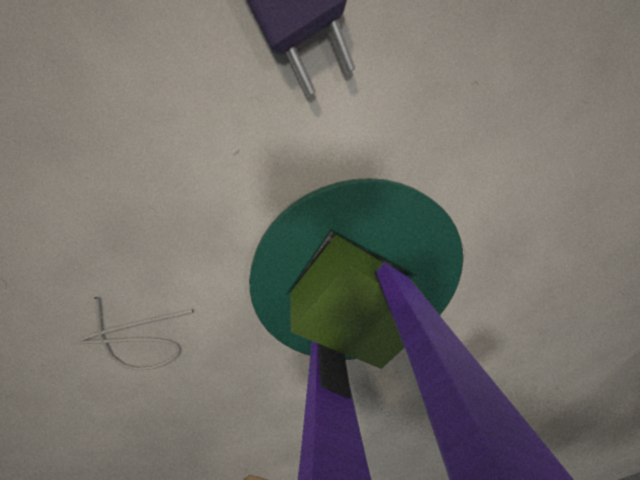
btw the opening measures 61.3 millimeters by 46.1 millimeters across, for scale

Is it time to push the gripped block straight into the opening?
No. Twist the gripped block 3.2 degrees counterclockwise, as seen from its back end. Then push it straight in.
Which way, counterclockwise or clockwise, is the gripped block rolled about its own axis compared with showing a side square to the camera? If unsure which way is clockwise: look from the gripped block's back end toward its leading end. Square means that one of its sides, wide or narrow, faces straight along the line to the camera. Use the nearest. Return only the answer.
counterclockwise
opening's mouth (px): (353, 286)
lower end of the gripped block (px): (353, 287)
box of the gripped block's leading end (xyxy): [290, 234, 414, 329]
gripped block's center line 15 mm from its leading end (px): (359, 304)
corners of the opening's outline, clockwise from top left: (331, 233), (415, 277), (370, 327), (289, 294)
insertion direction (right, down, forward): [-0.11, -0.46, 0.88]
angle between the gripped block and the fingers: 3.9 degrees
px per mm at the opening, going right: 1.7
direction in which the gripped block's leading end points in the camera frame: [-0.11, -0.46, 0.88]
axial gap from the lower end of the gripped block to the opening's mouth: 1 mm
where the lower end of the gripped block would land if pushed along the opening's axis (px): (353, 285)
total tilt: 0.0 degrees
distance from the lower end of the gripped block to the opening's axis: 0 mm
